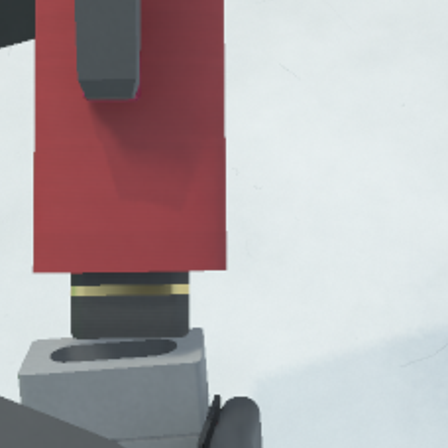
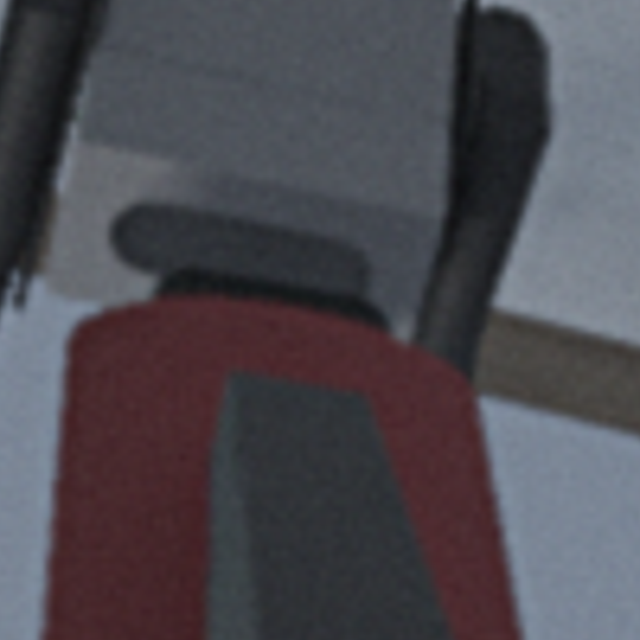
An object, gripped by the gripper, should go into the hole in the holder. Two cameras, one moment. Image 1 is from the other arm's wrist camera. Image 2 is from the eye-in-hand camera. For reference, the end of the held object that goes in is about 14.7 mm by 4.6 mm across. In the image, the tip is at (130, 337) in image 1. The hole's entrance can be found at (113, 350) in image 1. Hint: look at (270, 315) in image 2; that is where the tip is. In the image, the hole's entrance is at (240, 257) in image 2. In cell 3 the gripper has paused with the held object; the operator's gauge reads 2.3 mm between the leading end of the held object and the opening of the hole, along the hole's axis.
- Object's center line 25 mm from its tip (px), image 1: (129, 134)
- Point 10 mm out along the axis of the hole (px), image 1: (106, 273)
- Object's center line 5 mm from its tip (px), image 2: (272, 353)
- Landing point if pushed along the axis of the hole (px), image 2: (273, 289)
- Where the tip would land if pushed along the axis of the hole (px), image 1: (131, 354)

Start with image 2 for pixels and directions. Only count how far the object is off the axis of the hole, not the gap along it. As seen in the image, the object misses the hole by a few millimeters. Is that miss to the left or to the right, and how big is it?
To the right, 2 mm

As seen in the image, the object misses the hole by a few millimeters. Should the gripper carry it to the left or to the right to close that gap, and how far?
To the left, 2 mm

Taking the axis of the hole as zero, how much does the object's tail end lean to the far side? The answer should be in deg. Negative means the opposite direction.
-16

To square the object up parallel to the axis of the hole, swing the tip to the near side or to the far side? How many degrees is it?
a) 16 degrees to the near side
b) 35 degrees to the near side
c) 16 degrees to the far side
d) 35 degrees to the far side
a

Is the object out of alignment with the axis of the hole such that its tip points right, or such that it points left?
Left

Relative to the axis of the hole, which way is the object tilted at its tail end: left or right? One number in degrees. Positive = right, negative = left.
5

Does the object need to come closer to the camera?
Yes.

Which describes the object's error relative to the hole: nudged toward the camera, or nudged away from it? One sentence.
It's nudged away from the camera.
